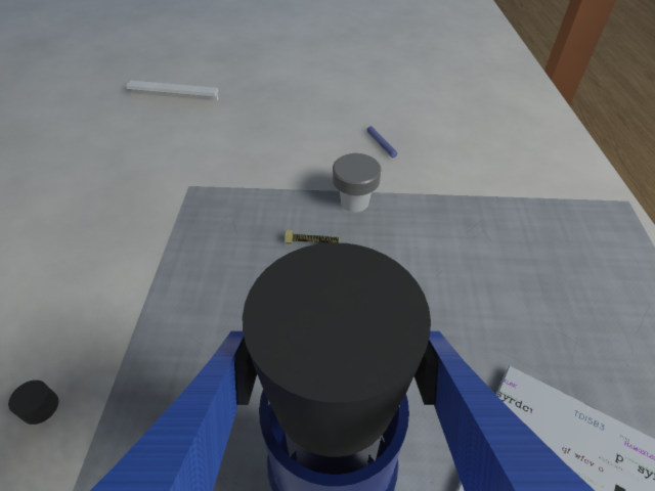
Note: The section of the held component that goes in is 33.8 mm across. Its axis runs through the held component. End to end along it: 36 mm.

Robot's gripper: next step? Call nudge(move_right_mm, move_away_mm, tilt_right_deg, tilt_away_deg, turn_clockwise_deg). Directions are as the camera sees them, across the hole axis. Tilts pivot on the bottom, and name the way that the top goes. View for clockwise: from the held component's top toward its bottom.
nudge(0.0, 0.1, 0, 0, 0)

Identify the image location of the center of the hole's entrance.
[334, 404]

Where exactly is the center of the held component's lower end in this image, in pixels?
[334, 393]

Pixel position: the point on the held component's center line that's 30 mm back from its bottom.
[335, 329]

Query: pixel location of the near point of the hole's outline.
[332, 474]

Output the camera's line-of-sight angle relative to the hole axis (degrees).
23 deg

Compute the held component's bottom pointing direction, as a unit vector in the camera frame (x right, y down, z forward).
[0.00, 0.67, 0.75]

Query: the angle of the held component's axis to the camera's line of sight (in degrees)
24 deg

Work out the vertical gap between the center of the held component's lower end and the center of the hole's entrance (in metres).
0.0074 m

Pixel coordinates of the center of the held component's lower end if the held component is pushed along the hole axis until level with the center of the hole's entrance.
[333, 405]

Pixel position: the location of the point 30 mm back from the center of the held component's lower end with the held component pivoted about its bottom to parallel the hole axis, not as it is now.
[335, 329]
